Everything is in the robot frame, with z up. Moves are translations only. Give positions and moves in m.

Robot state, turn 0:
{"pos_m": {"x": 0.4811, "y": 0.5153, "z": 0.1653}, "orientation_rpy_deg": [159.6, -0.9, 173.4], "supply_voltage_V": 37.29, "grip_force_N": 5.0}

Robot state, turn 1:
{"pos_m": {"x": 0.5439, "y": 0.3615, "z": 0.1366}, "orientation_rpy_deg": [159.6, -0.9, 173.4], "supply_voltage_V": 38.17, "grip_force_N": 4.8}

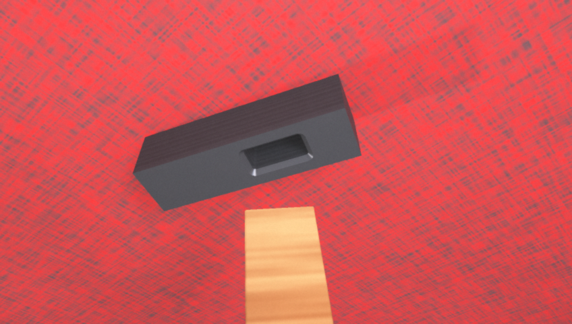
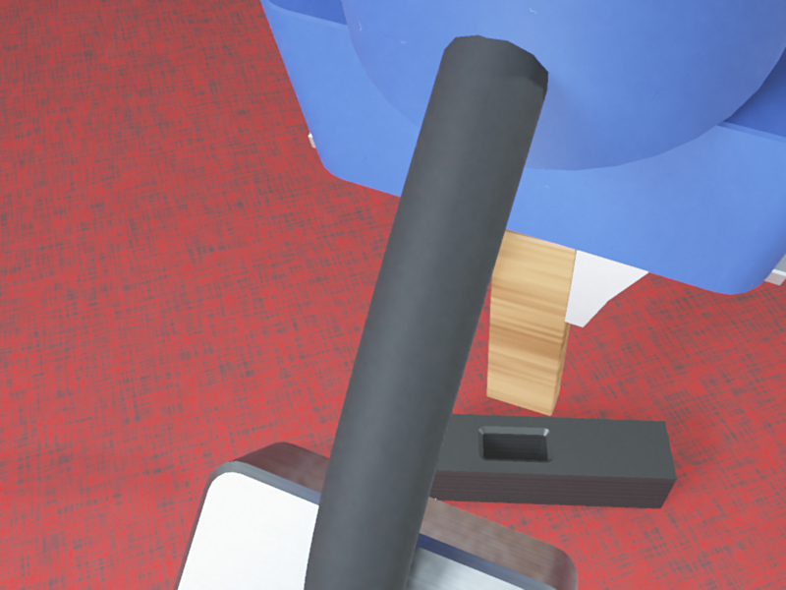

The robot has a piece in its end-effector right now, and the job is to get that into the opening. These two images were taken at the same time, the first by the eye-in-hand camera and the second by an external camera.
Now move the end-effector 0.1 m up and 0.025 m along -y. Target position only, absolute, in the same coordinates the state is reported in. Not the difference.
{"x": 0.5439, "y": 0.3365, "z": 0.2366}

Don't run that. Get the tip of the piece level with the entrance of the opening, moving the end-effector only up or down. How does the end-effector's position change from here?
{"x": 0.0000, "y": 0.0000, "z": -0.0347}
